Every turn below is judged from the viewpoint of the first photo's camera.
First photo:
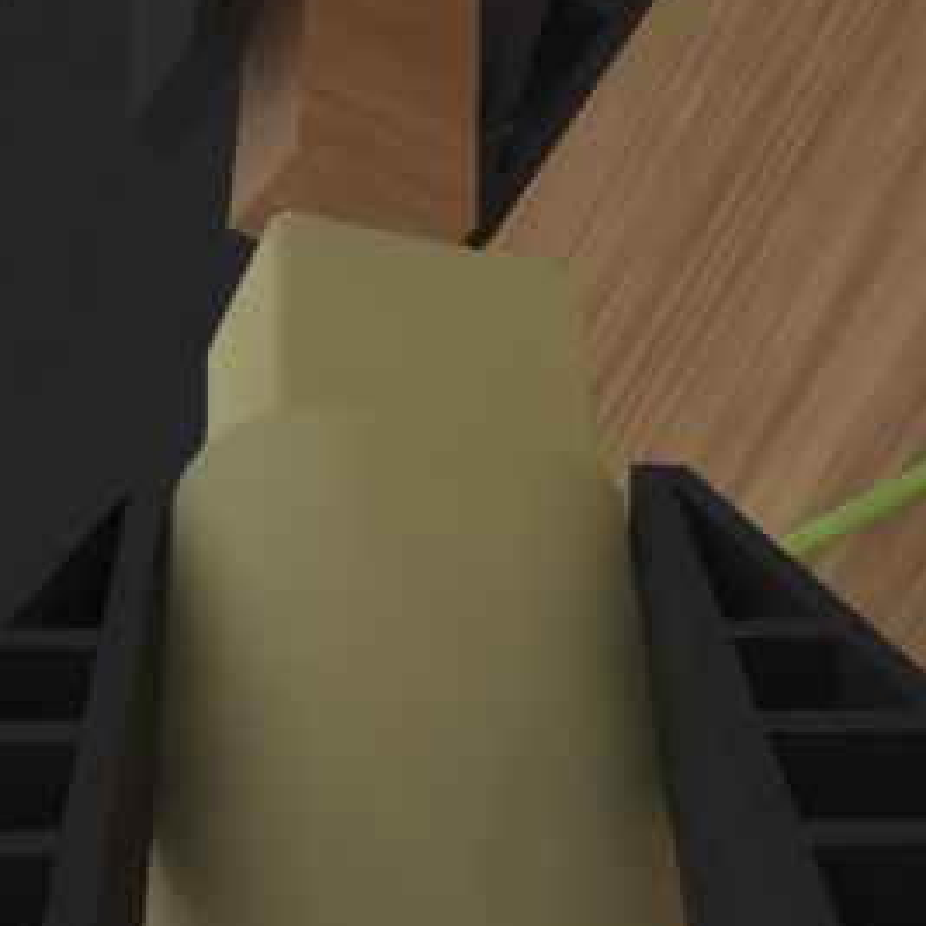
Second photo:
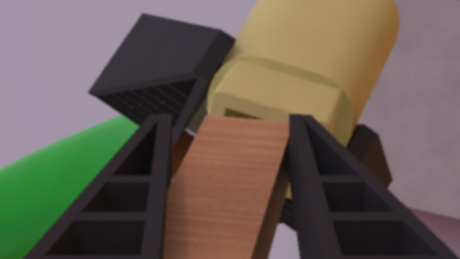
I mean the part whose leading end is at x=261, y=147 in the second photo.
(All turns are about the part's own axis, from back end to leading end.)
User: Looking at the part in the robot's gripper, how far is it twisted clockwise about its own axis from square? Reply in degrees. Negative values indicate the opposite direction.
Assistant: 18

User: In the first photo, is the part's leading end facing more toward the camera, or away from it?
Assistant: away
